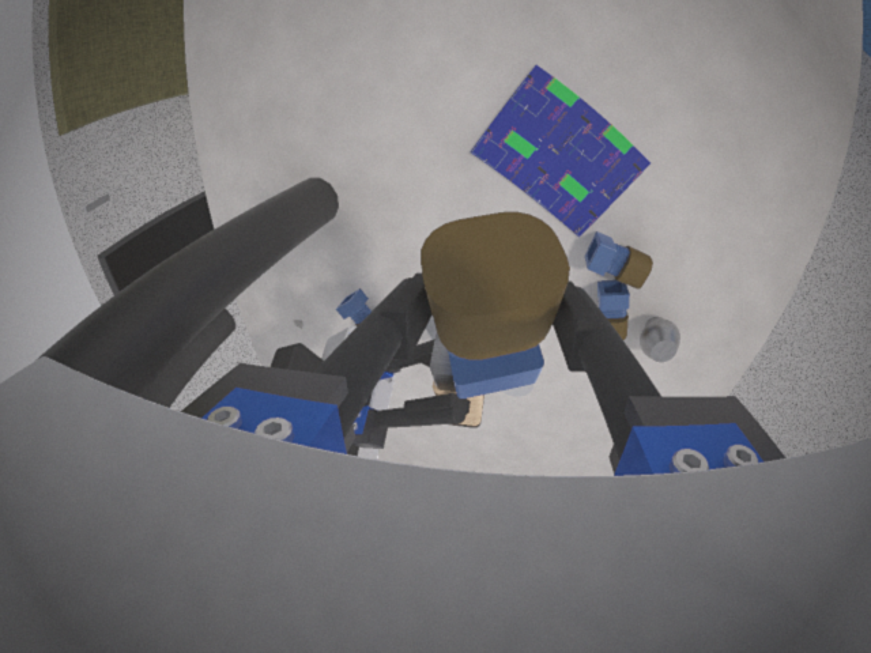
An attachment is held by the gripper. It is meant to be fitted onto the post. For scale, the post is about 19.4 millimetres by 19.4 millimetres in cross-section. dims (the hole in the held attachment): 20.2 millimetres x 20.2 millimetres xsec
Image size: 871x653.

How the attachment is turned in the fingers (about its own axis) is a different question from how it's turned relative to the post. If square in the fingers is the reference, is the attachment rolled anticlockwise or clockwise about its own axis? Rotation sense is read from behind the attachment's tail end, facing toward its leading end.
anticlockwise

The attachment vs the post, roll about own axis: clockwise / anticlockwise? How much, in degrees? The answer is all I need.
19° anticlockwise

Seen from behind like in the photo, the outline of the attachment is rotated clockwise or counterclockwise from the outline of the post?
counterclockwise

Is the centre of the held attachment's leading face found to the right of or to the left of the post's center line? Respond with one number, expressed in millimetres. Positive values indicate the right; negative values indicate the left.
12.8

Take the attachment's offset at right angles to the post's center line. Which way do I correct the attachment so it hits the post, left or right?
left

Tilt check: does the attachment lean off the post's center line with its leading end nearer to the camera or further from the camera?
further

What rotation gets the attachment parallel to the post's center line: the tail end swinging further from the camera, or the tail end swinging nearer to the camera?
further

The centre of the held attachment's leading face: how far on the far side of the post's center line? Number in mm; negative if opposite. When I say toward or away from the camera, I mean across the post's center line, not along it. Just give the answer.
-2.6

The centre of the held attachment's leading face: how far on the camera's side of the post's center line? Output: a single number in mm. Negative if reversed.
2.6

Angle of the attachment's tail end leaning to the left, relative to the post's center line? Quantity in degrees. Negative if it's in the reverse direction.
0
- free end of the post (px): [456, 352]
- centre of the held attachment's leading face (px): [489, 354]
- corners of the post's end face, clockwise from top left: [436, 328], [483, 333], [478, 377], [428, 372]
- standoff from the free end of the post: 2.5 mm
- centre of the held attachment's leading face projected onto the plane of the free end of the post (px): [489, 357]
